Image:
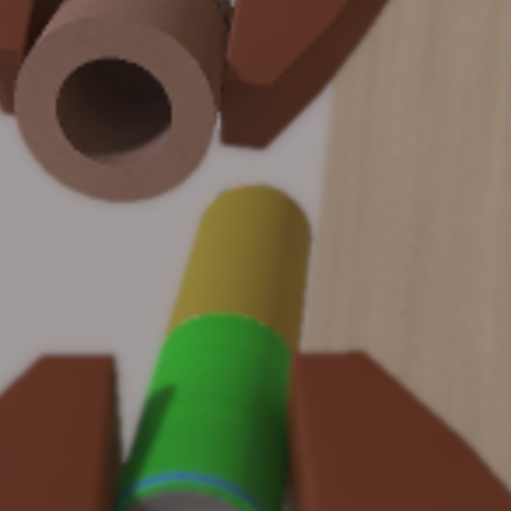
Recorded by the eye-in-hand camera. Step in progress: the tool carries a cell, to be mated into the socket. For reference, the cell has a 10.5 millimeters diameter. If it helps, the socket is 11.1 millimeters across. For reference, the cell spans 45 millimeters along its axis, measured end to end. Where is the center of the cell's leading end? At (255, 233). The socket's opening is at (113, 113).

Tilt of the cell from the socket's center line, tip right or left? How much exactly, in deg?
right, 2°

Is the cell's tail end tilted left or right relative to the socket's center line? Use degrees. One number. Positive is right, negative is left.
-2

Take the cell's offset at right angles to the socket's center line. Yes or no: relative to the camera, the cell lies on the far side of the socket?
Yes

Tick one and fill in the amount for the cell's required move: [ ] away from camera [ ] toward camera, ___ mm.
Toward camera, 5 mm

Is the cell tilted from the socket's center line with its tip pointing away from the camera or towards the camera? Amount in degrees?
away, 4°

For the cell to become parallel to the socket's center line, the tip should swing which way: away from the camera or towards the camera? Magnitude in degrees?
towards, 4°

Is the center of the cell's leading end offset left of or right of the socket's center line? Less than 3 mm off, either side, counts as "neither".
right

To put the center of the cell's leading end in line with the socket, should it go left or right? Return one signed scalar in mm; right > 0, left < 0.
-16

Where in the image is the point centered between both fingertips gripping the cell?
(204, 425)

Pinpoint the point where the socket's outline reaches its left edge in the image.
(57, 96)

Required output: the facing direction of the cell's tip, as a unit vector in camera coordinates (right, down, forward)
[0.13, -0.41, 0.90]

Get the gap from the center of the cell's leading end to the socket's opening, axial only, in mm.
6 mm

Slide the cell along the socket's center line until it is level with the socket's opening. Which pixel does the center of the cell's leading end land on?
(260, 201)
